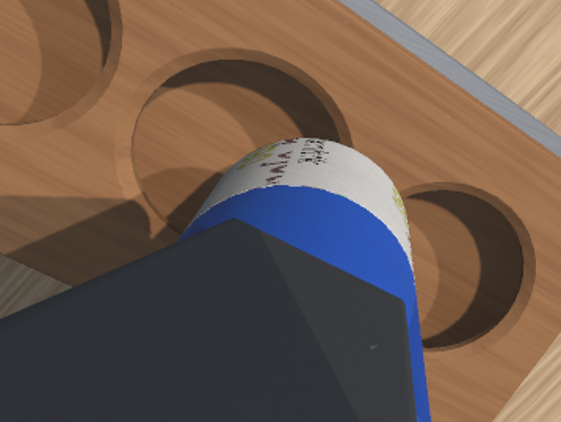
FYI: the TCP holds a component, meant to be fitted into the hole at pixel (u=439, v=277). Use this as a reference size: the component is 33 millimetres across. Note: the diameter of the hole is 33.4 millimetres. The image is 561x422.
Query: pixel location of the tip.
(309, 232)

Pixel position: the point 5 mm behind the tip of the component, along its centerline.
(307, 244)

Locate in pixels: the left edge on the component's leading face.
(208, 245)

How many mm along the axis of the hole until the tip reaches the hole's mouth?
3.9 mm

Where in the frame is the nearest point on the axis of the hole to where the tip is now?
(442, 286)

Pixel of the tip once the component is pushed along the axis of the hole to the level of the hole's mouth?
(310, 224)

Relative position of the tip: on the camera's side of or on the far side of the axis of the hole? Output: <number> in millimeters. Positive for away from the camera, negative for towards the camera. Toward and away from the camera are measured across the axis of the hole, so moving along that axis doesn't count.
-14.1

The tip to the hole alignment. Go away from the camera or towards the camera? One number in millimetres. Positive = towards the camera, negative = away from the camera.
-14.1
